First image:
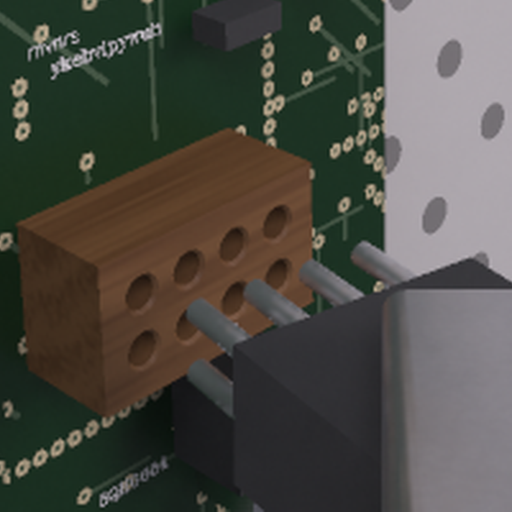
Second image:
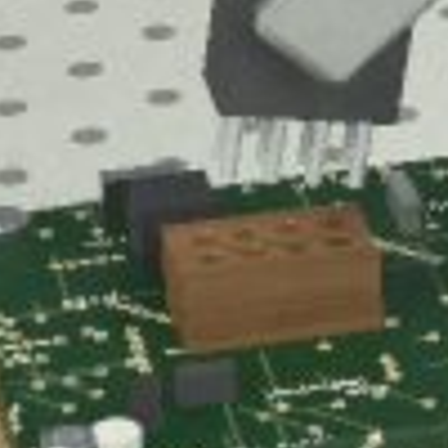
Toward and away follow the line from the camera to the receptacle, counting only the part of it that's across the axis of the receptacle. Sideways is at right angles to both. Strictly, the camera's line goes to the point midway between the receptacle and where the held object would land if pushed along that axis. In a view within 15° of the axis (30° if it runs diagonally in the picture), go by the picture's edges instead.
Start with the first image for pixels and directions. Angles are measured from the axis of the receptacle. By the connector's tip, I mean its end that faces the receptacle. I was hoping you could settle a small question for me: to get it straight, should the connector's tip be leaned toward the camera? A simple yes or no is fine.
Yes
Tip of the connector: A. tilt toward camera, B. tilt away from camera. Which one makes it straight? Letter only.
A
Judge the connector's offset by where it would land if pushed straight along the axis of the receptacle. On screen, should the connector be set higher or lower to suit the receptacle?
lower
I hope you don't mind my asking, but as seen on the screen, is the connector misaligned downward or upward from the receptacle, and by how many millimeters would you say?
Upward, 1 mm
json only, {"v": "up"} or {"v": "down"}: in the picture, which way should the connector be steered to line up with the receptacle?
{"v": "down"}
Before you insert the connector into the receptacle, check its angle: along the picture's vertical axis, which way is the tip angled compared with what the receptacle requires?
Up
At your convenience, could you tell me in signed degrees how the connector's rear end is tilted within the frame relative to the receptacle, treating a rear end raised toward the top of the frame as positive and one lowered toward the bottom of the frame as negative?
-7.0°
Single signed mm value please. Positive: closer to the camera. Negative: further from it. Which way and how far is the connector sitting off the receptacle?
3
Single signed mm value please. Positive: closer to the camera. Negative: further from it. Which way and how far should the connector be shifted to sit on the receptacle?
-3
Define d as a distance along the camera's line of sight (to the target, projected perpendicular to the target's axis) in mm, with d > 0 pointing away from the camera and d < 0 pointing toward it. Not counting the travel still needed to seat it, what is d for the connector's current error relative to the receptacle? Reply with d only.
-3
